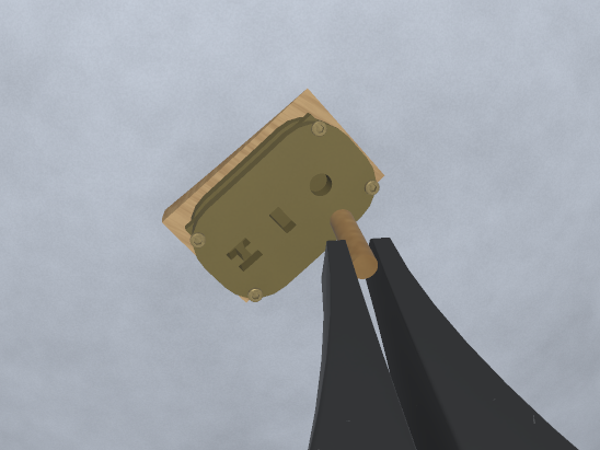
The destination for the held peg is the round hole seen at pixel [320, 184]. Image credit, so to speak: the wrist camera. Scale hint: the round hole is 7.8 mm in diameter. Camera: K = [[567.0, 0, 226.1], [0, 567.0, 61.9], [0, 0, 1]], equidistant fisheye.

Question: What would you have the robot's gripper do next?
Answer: Swing the held peg's tail end 5° right and 8° up in the image, pivoting on its leading end. Move the held peg 4 mm left and 9 mm up in the image. Then slide it straight in.
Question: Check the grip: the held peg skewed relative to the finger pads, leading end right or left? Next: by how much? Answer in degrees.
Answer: 0°
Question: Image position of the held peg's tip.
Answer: (341, 220)
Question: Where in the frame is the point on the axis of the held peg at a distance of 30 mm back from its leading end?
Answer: (363, 266)
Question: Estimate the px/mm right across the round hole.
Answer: 2.9
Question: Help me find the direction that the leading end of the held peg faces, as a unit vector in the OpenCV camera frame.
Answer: [-0.02, -0.16, 0.99]
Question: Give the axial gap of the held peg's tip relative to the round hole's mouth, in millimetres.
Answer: 13 mm
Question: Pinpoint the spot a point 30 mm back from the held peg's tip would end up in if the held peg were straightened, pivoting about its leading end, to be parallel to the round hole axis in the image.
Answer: (374, 252)
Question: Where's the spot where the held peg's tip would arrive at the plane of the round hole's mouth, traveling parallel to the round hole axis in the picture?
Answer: (330, 209)
